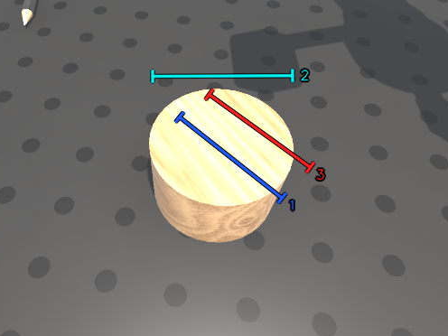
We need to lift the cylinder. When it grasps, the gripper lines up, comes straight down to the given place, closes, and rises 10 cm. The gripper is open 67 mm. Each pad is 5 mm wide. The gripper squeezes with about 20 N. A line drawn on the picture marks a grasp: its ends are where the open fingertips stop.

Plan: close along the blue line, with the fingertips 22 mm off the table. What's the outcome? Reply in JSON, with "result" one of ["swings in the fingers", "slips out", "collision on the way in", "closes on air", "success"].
{"result": "success"}
